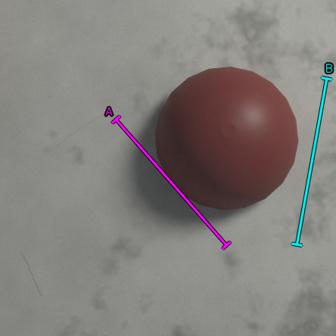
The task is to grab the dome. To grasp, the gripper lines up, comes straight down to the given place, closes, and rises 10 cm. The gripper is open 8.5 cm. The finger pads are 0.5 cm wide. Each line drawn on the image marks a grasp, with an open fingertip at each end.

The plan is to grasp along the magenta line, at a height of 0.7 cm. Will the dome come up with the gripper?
No
